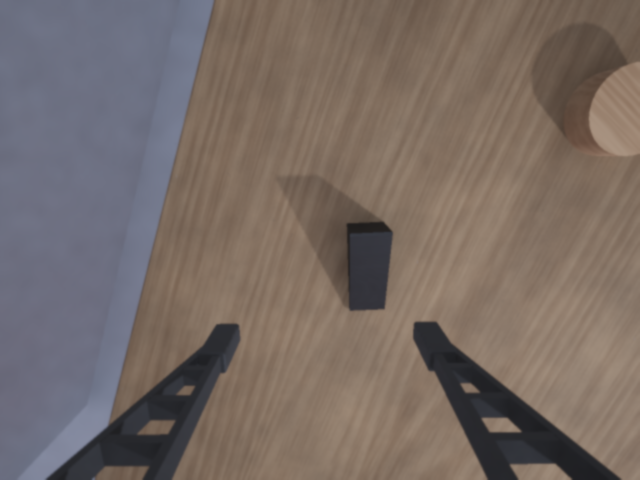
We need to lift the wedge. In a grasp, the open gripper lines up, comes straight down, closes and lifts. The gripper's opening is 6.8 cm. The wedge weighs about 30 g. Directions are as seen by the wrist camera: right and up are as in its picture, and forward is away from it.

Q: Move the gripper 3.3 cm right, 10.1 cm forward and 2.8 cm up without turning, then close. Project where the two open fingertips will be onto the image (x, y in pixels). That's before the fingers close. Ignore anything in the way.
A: (321, 252) and (420, 250)

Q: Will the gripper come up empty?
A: No

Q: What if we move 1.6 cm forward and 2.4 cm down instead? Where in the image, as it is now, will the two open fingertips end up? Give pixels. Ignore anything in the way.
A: (248, 377) and (403, 376)

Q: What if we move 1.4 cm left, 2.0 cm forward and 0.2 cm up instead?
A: (219, 315) and (369, 314)
